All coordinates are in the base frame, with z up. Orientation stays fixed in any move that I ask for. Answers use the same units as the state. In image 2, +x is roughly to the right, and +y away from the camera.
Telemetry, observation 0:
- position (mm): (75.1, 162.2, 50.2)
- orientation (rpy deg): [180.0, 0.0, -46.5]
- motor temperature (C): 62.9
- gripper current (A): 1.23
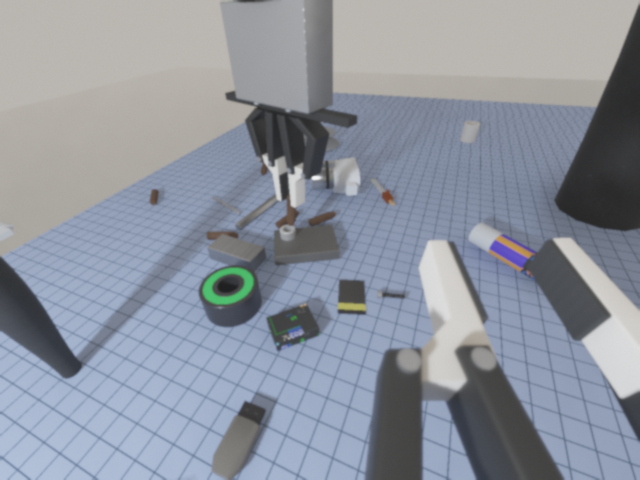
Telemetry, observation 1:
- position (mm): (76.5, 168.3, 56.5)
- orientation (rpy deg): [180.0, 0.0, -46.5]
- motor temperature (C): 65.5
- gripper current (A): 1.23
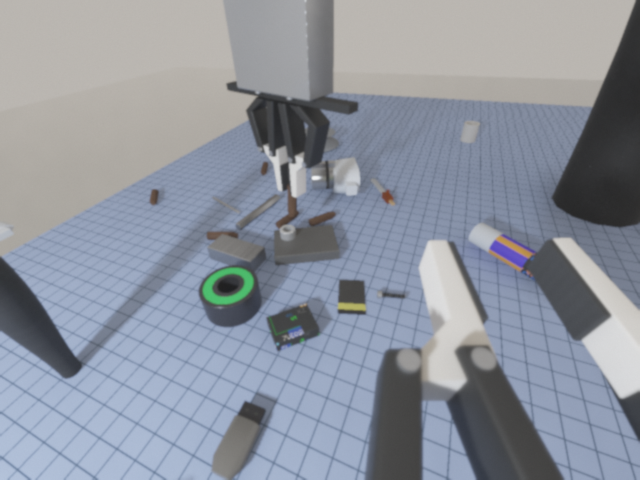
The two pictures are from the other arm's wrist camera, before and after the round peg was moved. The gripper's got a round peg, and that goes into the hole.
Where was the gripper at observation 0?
(75.1, 162.2, 50.2)
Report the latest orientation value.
[180.0, 0.0, -46.5]
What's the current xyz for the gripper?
(76.5, 168.3, 56.5)
